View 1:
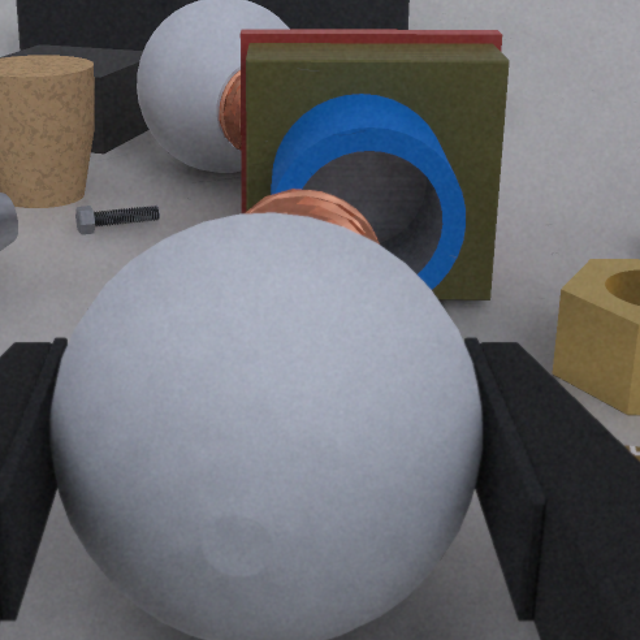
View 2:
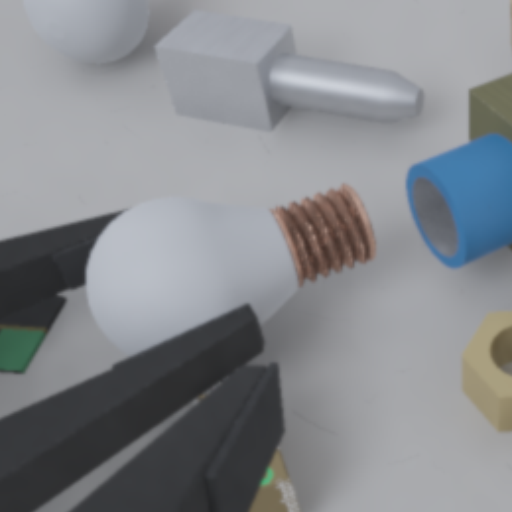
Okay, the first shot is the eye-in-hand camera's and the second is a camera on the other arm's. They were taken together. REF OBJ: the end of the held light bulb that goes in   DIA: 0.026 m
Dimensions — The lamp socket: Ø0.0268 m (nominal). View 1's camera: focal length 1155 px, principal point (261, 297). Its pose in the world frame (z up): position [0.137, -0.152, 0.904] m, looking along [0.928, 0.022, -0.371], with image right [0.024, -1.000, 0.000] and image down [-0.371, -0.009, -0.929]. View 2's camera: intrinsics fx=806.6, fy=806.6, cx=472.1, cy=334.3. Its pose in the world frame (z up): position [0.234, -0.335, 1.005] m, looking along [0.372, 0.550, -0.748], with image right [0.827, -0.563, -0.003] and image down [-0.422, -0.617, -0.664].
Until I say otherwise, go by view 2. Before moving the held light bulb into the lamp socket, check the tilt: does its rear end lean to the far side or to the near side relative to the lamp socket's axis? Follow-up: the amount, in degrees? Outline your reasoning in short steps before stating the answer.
If it were straight, the held light bulb would be seen about 72° from end-on
It's seen about 76° from end-on
Its rear end leans 76 - 72 = 4° to the far side, so its leading end points to the near side
=> Far side, 4°
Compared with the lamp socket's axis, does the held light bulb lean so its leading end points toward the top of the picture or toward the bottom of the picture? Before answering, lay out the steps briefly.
Leading end at (360, 222)
50 mm back along its center line: (203, 276)
If it were straight, that would be at (208, 286)
The difference has a component of 11.0 px toward the top of the picture
At about 3.5 px/mm, that's 11.0 / 3.5 = 3.1 mm
Its rear end leans asin(3.1 / 50) = 4° that way, so its leading end points toward the bottom of the picture
=> Down
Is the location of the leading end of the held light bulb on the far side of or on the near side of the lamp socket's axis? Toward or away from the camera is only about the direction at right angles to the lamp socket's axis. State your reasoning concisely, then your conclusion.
View 2: leading end at (360, 222), lamp socket at (434, 217)
View 1: leading end at (305, 262), lamp socket at (367, 223)
Let g be the gap along the axis, d the offset away from view 2's camera, and s the offset downward in view 2
s ≈ -7.8 mm
In view 2 it looks 21.8 mm out along the axis: 0.92 g + 0.39 d + 0.01 s = 21.8
In view 1 it looks -11.1 mm across the axis (right is positive): -0.86 d + 0.51 s = -11.1
Solving: g = 20.3 mm, d = 8.3 mm
=> Far side
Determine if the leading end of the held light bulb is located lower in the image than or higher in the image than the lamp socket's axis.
Higher
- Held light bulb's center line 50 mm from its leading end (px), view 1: (272, 401)
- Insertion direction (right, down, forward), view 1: [0.02, -0.37, 0.93]
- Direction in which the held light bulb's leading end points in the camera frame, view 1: [0.12, -0.37, 0.92]
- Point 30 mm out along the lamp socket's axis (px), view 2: (350, 254)
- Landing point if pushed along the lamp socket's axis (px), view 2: (415, 198)
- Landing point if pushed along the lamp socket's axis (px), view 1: (304, 223)
